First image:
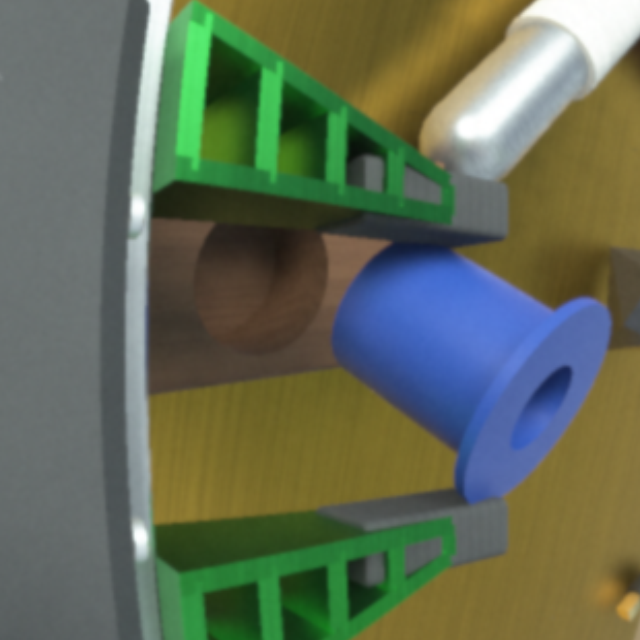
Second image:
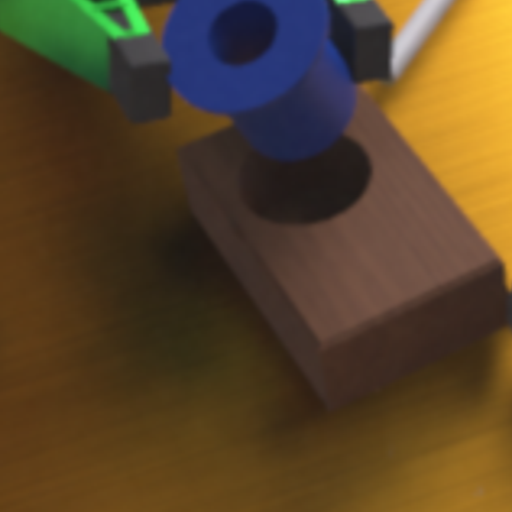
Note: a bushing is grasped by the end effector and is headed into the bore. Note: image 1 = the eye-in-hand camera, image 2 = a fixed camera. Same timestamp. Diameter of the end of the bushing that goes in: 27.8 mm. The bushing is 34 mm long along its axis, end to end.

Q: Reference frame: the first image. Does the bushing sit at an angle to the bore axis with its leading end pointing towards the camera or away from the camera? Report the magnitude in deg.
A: towards, 14°
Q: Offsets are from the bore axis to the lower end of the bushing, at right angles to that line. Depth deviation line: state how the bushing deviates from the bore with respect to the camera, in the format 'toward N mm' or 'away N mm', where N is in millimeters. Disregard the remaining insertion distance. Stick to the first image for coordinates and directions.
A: away 7.4 mm
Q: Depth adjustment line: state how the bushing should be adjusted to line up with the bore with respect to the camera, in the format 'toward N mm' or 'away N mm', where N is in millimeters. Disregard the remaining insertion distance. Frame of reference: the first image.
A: toward 7.4 mm
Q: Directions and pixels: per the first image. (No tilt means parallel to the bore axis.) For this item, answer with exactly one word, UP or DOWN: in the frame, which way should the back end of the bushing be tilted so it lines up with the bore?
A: UP
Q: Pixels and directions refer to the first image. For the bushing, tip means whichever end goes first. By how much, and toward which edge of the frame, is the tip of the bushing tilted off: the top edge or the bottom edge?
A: 17° toward the top edge
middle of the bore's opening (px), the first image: (264, 277)
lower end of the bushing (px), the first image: (390, 305)
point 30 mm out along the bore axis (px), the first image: (358, 302)
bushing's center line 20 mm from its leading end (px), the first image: (476, 363)
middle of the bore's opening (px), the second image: (304, 175)
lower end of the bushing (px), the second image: (298, 104)
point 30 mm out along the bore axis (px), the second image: (287, 83)
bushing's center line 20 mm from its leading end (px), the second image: (266, 62)
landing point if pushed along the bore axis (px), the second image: (315, 196)
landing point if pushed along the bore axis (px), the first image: (294, 280)
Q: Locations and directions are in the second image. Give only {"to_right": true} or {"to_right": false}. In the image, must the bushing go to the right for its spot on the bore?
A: {"to_right": false}
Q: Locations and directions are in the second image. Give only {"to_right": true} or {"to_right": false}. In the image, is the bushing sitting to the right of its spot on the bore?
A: {"to_right": true}
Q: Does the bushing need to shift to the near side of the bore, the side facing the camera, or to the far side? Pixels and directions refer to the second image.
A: far
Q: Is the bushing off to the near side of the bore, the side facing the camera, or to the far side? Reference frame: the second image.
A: near
